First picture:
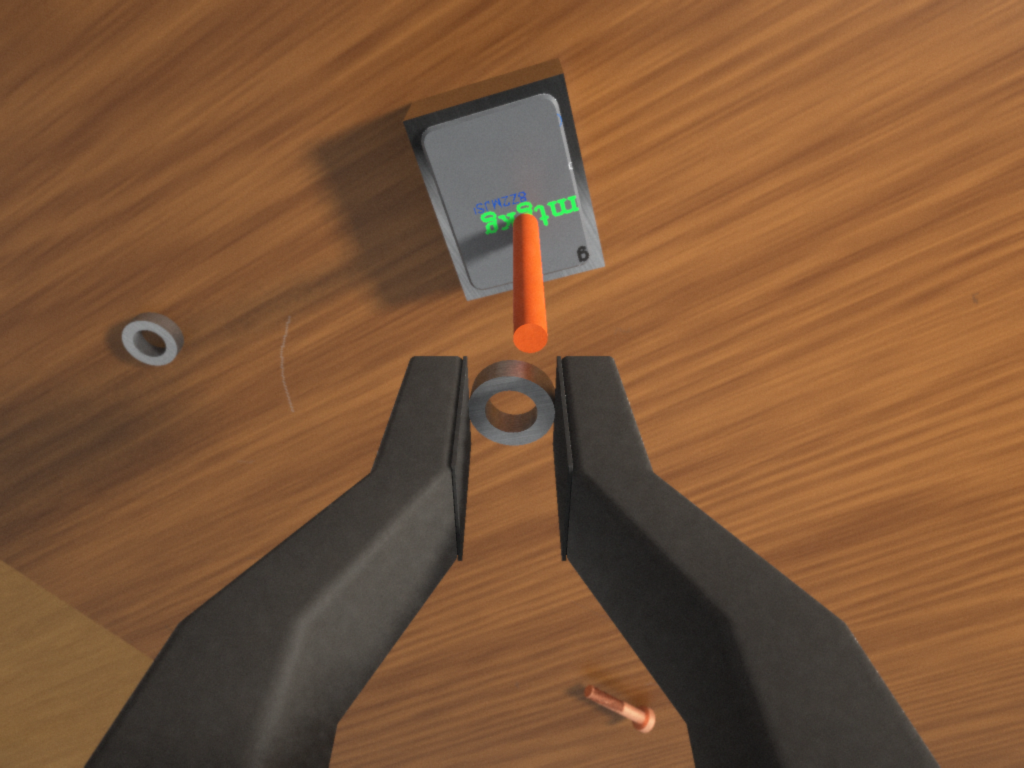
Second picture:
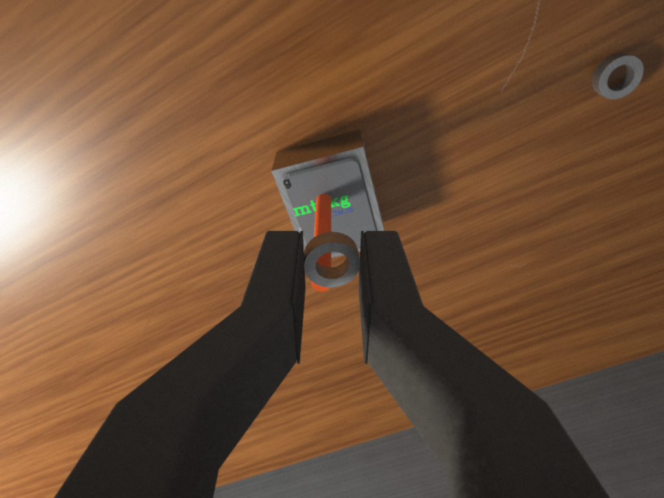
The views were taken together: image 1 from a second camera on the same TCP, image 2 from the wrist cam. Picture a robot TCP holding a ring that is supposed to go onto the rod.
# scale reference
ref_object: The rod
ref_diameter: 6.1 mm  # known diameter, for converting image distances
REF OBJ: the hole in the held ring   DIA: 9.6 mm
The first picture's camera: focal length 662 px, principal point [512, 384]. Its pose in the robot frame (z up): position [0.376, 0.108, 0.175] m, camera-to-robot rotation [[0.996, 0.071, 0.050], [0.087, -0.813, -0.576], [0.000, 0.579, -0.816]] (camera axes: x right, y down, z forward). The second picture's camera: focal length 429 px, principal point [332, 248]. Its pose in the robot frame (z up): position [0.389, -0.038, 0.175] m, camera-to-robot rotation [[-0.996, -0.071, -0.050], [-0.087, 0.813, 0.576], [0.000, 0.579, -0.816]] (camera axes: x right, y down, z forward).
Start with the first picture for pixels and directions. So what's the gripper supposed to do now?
Tilt the ring's back end 5° right, pivoting on its leading end. Shift the ring 3.3 mm right and 11.7 mm toward the camera. Then guide it straight on.
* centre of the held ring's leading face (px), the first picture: [513, 394]
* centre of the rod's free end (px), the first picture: [530, 338]
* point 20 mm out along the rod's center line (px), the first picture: [533, 406]
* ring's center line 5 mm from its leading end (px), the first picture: [511, 410]
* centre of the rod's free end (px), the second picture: [321, 283]
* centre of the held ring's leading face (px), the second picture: [330, 254]
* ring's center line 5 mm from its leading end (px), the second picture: [332, 264]
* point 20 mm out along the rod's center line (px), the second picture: [319, 331]
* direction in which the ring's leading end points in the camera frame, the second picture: [-0.08, -0.58, 0.81]
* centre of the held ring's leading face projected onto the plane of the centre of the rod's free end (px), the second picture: [330, 252]
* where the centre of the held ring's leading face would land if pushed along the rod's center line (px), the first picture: [513, 391]
